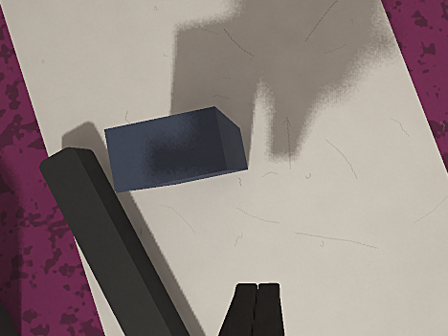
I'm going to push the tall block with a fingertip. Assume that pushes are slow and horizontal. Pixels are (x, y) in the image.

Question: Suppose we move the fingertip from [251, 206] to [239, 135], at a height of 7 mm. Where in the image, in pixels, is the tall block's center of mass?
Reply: [191, 153]

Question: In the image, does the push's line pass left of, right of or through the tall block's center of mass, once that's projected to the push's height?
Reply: Right of it

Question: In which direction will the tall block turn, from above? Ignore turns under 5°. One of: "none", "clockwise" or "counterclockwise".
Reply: counterclockwise
